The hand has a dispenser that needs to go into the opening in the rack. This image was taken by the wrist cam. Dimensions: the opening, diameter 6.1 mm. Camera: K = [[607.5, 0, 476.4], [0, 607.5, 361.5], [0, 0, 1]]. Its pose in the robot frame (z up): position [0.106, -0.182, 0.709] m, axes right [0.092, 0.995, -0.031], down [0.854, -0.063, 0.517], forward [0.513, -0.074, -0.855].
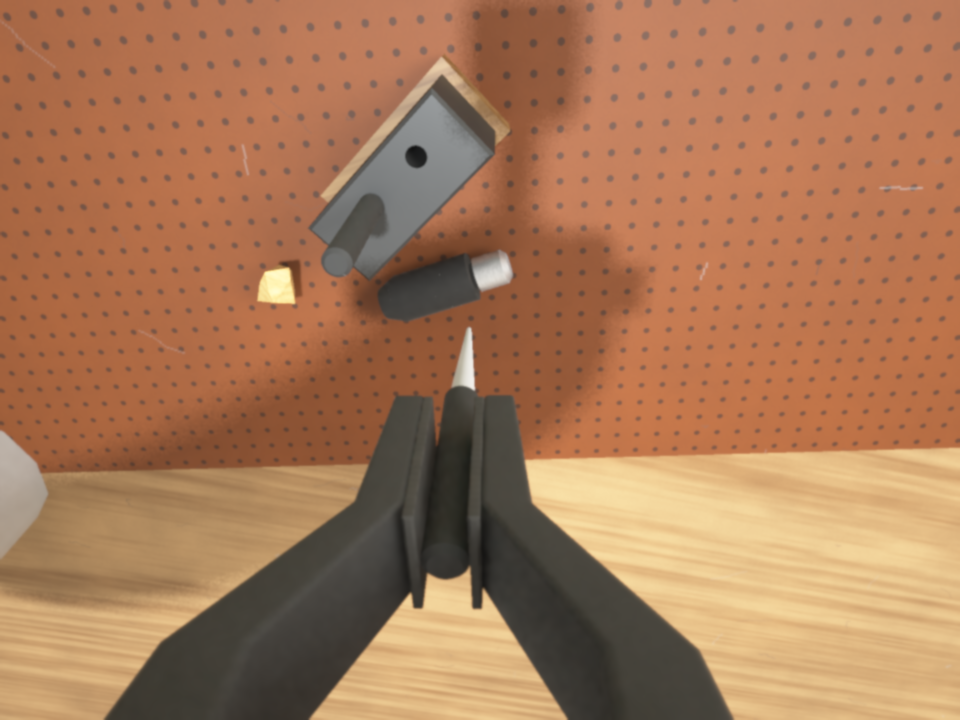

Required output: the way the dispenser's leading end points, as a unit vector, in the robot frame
[0.04, 0.00, -1.00]

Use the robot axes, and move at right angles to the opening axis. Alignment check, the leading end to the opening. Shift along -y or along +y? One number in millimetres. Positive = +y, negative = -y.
-12.4

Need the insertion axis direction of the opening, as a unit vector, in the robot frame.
[0.00, 0.00, -1.00]

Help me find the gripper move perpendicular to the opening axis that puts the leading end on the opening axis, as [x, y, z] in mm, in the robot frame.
[-34.8, -12.4, 0.0]

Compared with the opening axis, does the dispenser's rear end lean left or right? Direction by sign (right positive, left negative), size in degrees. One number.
-1

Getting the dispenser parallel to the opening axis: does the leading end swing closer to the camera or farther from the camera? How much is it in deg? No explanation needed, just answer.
Closer, 2°

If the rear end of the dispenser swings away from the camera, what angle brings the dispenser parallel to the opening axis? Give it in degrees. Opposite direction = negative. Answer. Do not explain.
2

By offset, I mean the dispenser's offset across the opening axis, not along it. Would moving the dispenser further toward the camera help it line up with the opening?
Yes

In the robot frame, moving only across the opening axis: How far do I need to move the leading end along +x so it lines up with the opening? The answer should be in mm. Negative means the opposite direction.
-34.8

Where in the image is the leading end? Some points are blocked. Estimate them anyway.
(469, 329)

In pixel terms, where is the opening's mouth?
(416, 156)

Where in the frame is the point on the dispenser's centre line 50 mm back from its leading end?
(456, 453)

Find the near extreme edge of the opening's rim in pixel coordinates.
(418, 145)

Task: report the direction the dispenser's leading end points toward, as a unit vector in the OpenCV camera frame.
[0.03, -0.48, 0.88]

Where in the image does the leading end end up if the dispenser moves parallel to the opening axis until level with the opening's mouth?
(474, 273)

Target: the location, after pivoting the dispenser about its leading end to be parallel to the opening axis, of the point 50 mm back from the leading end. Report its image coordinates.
(457, 462)

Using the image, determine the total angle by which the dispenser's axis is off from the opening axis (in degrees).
2°
